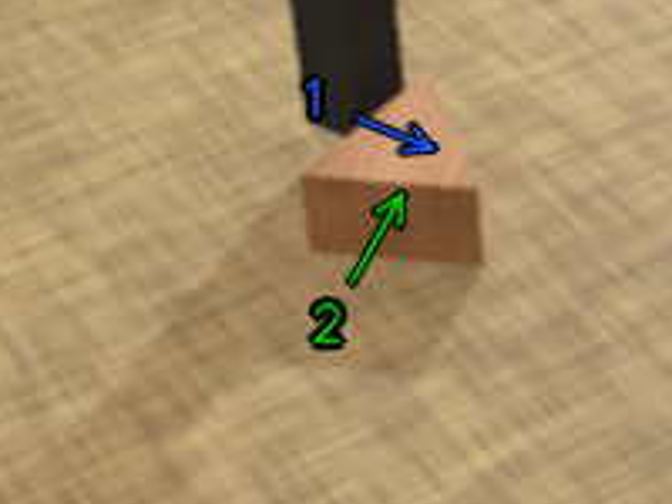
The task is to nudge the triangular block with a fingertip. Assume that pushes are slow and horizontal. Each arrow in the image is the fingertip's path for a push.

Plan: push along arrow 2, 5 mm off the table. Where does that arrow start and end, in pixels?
From (351, 282) to (401, 195)

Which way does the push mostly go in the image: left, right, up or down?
up

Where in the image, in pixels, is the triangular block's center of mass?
(406, 182)

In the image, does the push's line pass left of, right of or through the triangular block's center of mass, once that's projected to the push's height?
Left of it

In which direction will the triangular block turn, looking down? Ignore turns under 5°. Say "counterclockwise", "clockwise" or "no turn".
clockwise
